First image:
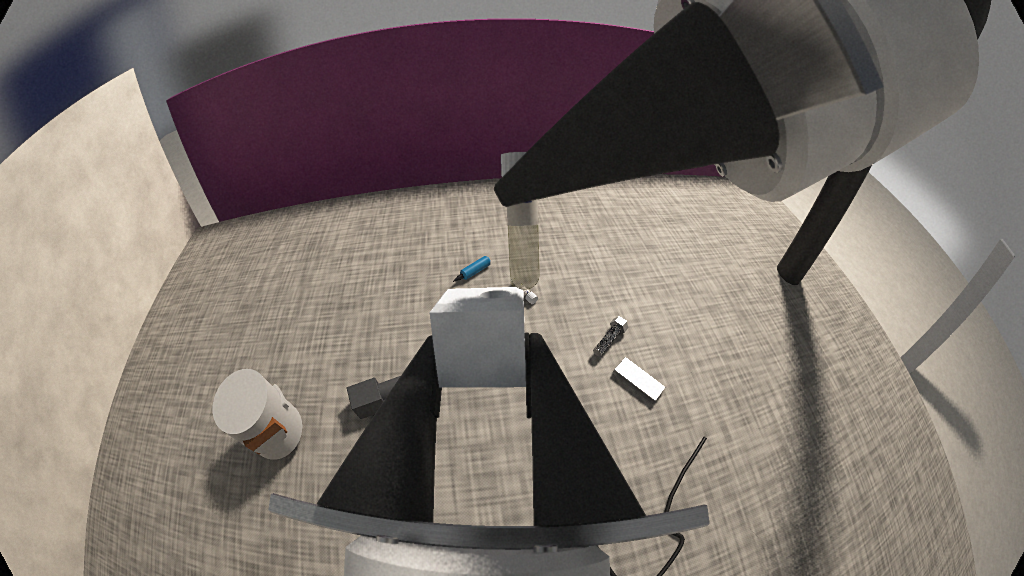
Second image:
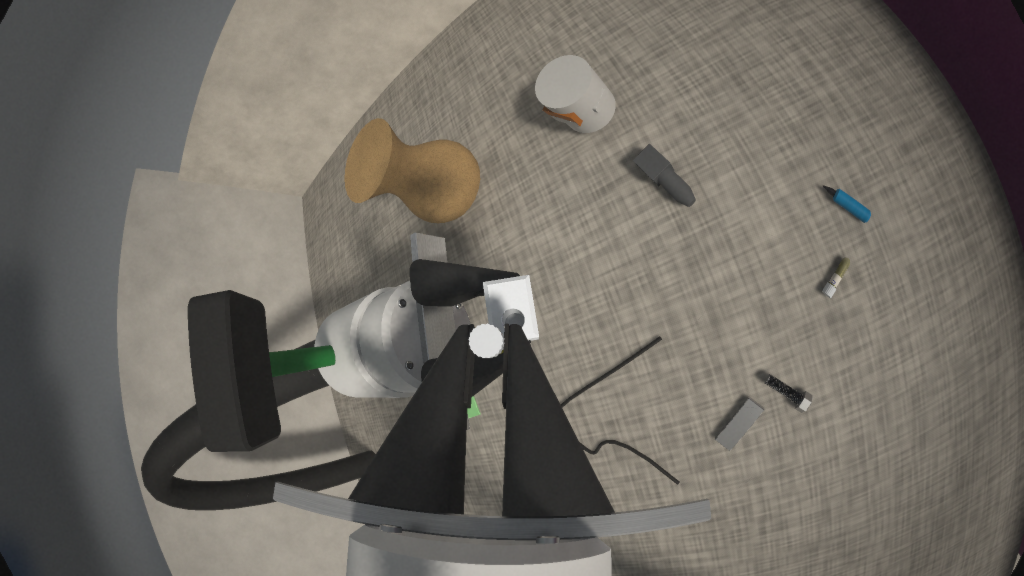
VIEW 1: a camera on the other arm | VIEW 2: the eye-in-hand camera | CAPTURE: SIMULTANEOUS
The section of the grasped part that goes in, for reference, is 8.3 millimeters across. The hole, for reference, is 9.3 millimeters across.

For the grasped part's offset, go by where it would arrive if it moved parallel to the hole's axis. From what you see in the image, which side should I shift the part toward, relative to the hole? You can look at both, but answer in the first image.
The left
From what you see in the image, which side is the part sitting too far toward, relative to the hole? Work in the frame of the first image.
The right
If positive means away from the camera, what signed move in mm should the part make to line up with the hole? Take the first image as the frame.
+8 mm
